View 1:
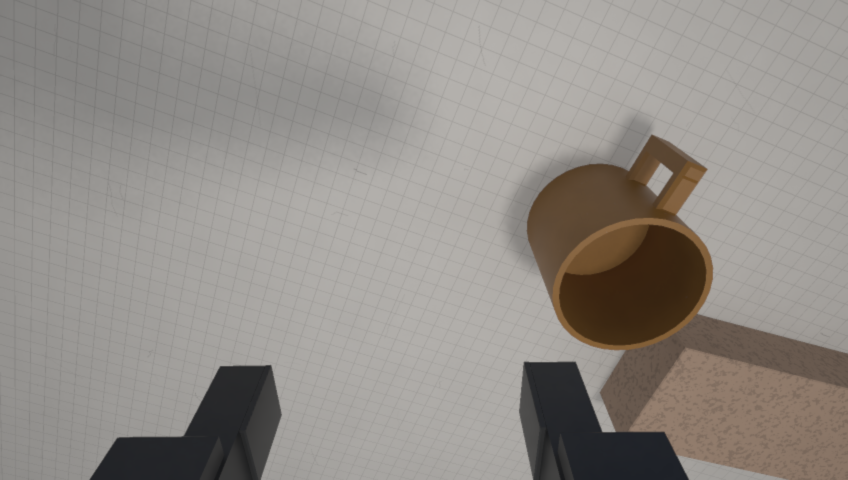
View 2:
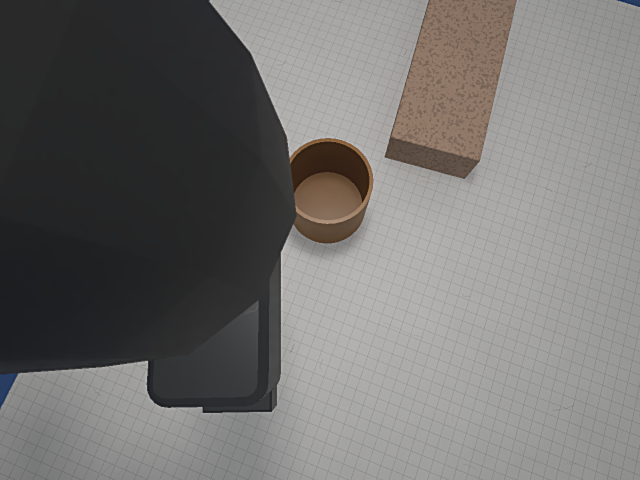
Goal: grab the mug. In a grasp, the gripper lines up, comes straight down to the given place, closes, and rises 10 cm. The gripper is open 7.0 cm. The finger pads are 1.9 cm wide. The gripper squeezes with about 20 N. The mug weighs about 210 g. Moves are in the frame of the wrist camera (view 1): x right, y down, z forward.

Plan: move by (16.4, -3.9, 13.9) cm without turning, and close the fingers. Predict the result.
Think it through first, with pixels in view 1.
Open fingertips: (640, 246) and (766, 244)
Their height above the table: 5.7 cm
Way in: clear.
The fingers overlap it by 2.3 cm from their tips.
Width at the pads: 0.8 cm
Once gripped, the pads press on it about 10° from head-on.
Weight: about 210 g
Center of mass: (609, 239), 3.6 cm horizontally from the middle of where it's gripped
The pads can hold that.
Answer: It's held firmly, and lifts cleanly.
